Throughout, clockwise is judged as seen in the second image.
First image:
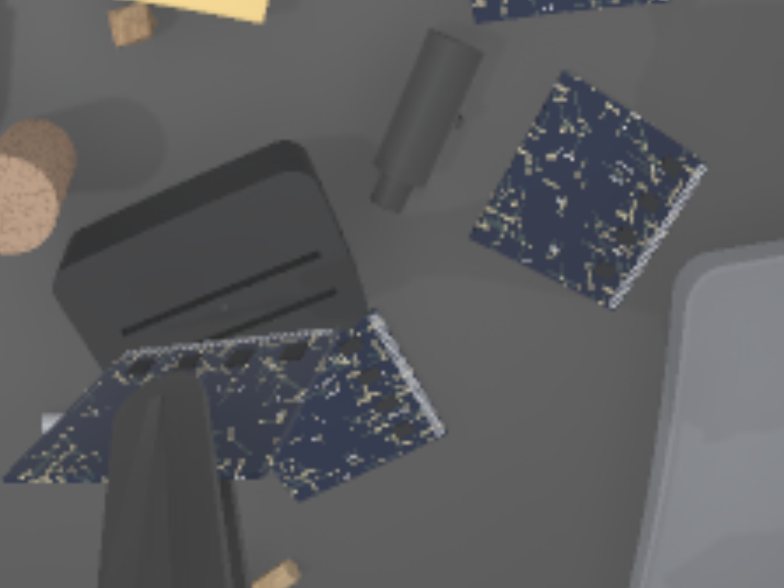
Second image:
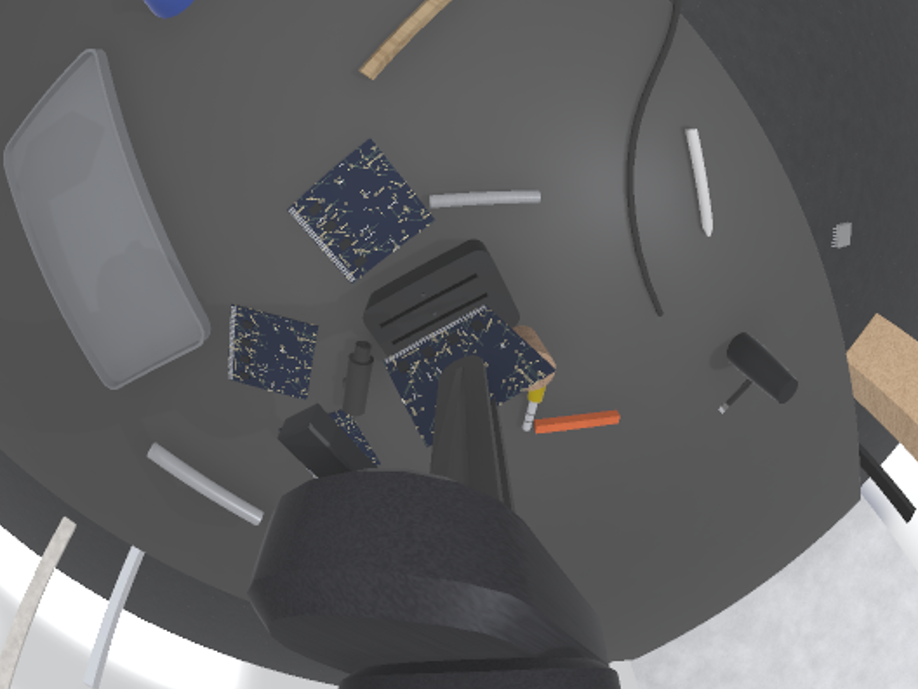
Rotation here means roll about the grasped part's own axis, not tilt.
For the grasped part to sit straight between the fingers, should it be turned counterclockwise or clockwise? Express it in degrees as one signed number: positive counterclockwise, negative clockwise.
6

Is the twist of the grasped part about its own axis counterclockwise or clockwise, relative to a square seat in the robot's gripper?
clockwise

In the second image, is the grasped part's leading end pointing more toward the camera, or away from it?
away
